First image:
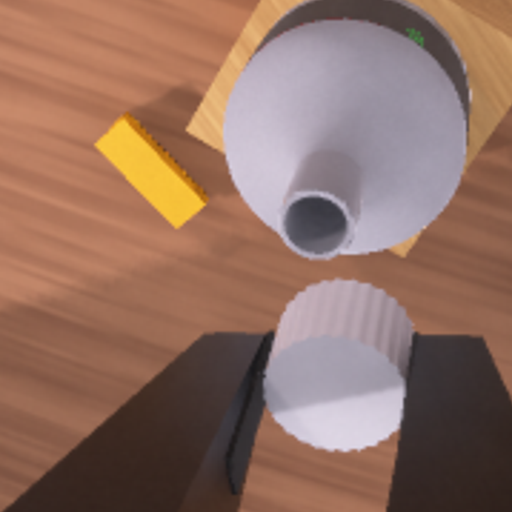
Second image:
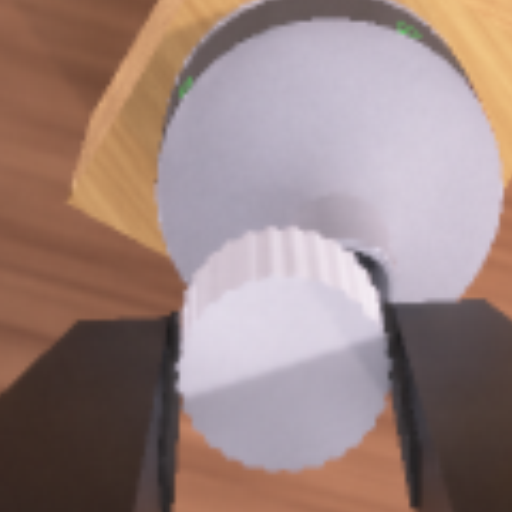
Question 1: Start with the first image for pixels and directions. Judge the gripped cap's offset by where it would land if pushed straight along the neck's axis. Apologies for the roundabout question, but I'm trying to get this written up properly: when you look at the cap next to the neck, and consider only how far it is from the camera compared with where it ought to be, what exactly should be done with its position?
Move it closer to the camera

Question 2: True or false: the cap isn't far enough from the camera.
False

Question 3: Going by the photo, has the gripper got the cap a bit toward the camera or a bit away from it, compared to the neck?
A bit away from the camera, 3.5 mm.

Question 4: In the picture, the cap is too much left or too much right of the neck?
Too much right

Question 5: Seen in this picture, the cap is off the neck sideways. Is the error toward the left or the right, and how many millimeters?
Toward the right, 7.9 mm

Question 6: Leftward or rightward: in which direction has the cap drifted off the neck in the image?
Rightward
